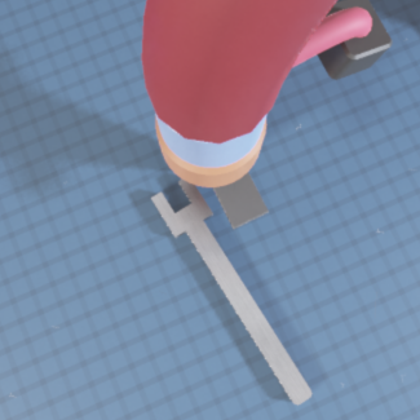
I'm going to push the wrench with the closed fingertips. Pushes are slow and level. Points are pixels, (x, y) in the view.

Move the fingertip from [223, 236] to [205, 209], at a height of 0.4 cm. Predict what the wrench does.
It slides along with almost no turn.
